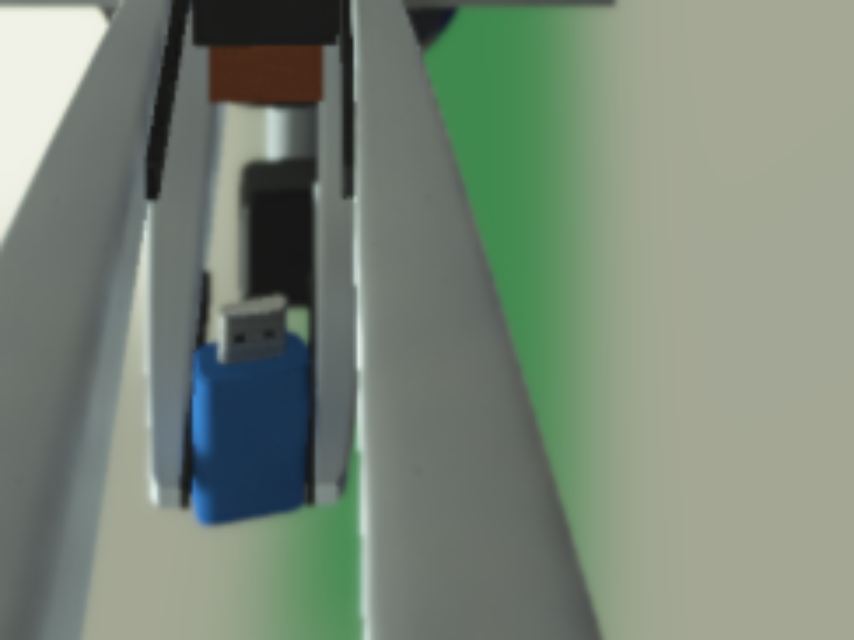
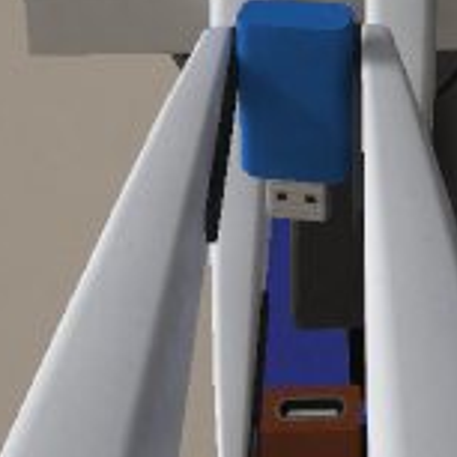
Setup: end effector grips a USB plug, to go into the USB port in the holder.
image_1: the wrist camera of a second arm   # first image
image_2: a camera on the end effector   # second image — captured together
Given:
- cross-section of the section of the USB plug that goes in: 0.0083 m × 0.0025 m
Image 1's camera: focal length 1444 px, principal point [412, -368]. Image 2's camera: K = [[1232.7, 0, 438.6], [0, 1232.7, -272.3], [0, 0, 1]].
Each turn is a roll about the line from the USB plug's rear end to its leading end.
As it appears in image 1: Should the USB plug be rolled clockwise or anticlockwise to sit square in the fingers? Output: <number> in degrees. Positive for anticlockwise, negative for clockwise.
-12

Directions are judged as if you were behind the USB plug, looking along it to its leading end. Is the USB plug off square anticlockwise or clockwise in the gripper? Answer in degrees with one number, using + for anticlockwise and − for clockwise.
-12

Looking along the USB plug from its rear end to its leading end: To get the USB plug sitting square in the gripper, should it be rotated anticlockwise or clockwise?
anticlockwise

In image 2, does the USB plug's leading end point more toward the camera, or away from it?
away

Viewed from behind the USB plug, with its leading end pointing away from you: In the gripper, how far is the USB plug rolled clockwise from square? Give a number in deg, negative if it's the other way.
+12
